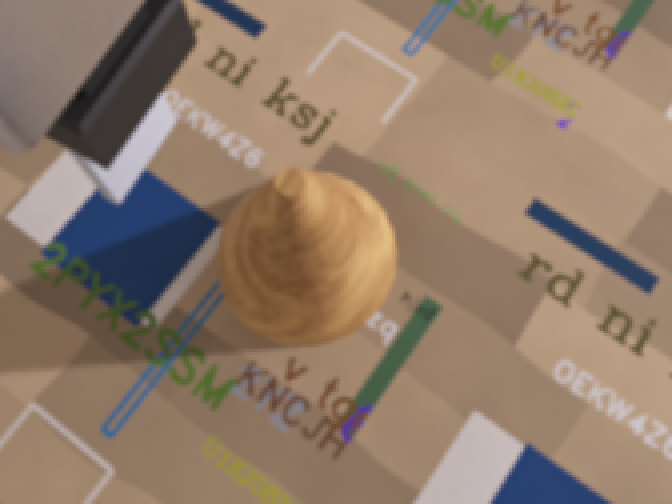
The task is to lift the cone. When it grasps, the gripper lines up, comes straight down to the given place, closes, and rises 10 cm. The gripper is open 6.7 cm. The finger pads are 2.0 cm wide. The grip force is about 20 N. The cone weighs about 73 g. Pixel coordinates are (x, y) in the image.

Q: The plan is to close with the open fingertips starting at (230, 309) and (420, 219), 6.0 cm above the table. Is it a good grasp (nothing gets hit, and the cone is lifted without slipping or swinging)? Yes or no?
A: No
